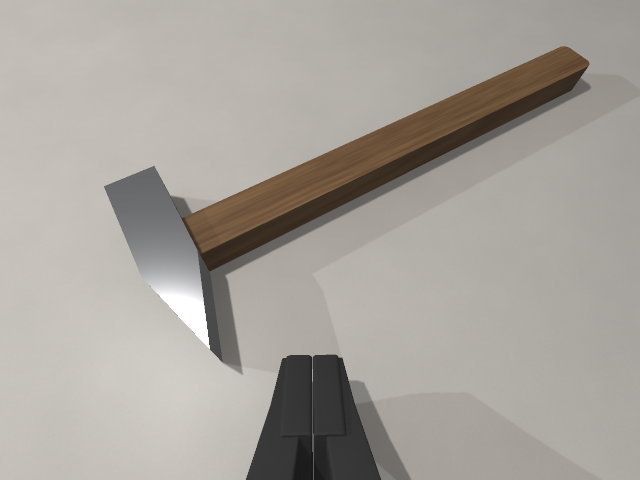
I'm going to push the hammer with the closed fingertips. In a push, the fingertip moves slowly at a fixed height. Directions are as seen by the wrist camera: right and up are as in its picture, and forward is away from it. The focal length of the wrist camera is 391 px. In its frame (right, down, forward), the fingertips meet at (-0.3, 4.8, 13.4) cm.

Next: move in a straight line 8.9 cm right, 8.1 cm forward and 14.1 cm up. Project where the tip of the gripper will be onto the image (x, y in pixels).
(478, 70)

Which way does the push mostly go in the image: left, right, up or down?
up

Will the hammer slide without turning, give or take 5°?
No
